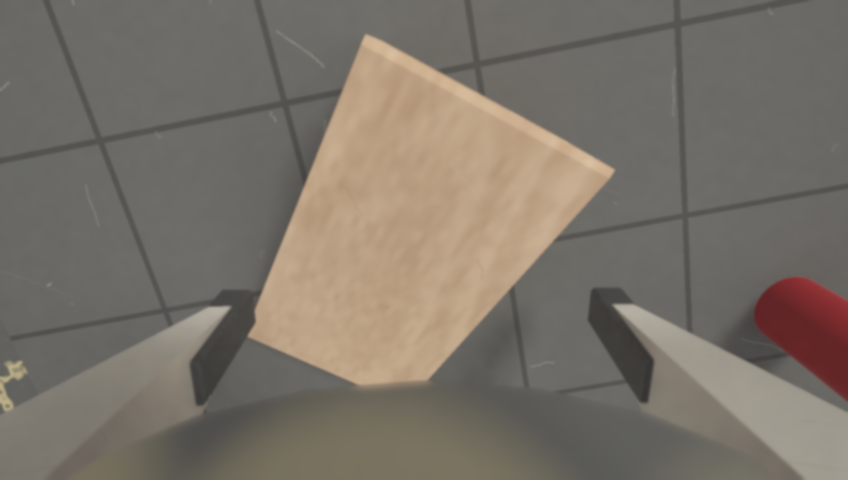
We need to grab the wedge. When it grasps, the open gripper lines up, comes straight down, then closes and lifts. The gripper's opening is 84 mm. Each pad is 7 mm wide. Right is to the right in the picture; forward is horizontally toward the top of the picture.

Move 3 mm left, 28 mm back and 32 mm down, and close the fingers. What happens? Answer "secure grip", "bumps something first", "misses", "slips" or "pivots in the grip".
bumps something first

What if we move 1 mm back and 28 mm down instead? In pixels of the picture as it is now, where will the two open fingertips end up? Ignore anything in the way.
[282, 267] and [560, 265]

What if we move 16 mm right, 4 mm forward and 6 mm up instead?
[312, 300] and [662, 299]

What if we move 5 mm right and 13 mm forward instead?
[270, 258] and [614, 256]
